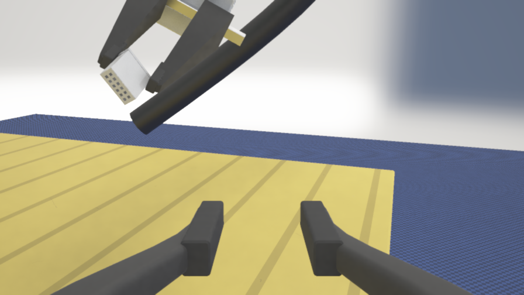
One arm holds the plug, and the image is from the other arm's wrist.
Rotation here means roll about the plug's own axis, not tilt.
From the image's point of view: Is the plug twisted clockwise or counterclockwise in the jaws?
Clockwise
